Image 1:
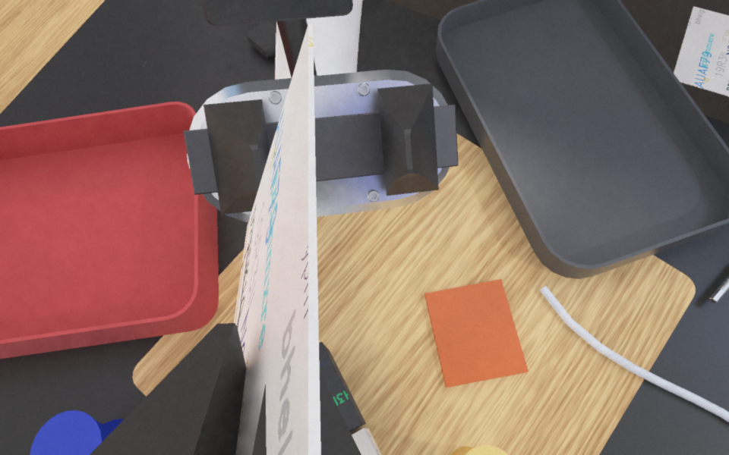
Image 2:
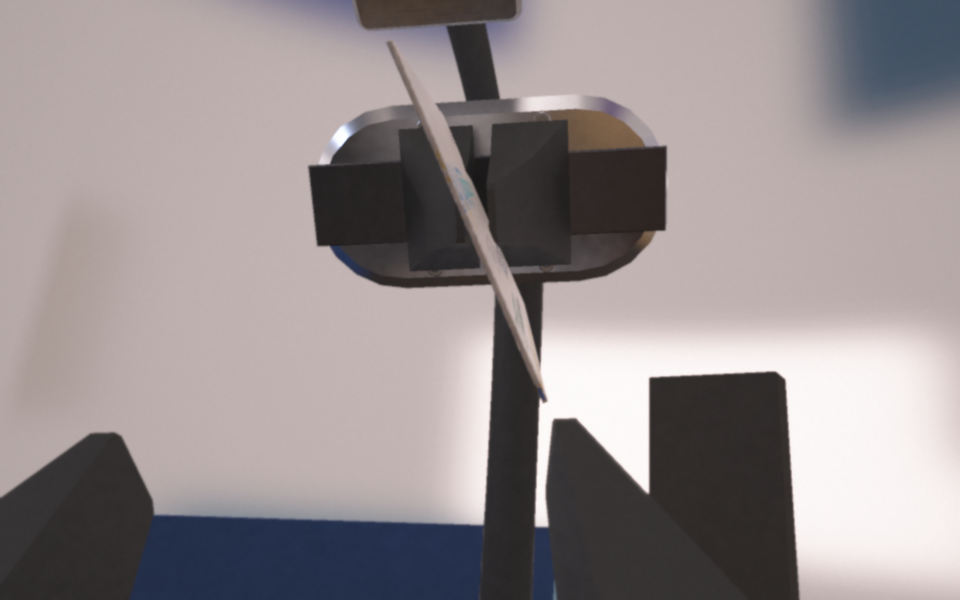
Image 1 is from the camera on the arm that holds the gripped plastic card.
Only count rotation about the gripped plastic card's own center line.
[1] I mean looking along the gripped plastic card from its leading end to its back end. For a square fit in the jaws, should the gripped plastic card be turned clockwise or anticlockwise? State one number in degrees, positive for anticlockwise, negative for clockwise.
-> -21
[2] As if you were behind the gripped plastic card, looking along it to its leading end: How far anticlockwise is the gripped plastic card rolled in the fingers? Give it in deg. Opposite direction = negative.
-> -21
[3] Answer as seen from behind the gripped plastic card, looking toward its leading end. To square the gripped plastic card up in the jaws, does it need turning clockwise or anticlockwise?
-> anticlockwise
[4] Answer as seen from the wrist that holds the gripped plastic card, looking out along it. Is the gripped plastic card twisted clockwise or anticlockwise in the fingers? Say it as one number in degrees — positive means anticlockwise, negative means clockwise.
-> -21
